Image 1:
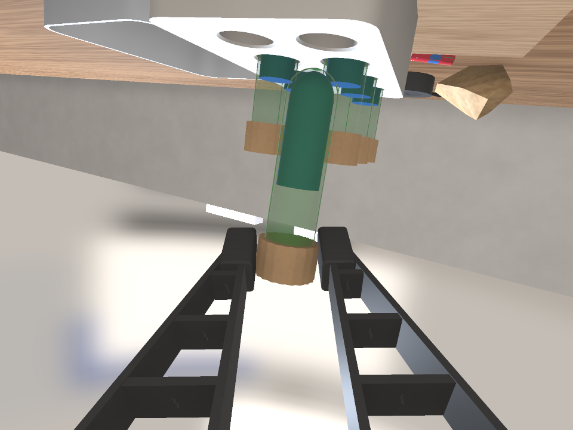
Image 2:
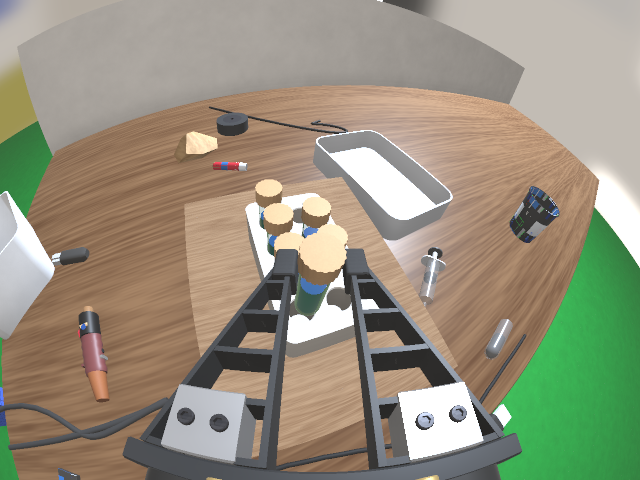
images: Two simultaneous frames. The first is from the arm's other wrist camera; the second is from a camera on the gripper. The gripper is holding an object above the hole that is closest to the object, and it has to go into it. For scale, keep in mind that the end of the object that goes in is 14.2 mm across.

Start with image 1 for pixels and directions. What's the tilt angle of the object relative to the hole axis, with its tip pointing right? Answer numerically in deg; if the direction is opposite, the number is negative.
1
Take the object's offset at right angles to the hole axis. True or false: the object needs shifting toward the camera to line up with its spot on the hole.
False
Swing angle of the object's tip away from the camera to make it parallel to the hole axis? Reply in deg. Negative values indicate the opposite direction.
-4
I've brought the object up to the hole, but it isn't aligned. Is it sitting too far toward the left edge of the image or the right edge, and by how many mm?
The left edge, 2.1 mm
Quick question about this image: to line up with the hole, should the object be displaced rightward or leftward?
It should be displaced rightward.
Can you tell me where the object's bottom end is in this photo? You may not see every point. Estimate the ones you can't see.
[316, 69]
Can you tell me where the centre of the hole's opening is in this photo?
[327, 43]
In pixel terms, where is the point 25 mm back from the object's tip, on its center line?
[301, 163]
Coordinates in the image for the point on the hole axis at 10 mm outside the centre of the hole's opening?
[322, 82]
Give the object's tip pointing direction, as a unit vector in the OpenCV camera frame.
[0.15, -0.98, -0.15]
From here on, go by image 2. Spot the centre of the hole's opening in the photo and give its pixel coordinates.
[301, 310]
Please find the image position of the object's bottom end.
[306, 307]
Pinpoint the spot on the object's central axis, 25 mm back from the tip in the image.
[311, 288]
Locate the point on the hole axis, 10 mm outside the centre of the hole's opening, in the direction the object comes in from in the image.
[302, 303]
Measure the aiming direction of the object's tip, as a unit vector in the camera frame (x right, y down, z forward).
[-0.15, 0.58, 0.80]
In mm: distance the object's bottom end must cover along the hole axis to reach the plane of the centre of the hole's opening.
7.0 mm
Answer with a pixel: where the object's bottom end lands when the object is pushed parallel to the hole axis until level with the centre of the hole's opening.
[305, 312]
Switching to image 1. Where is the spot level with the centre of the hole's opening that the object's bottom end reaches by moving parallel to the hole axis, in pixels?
[320, 40]
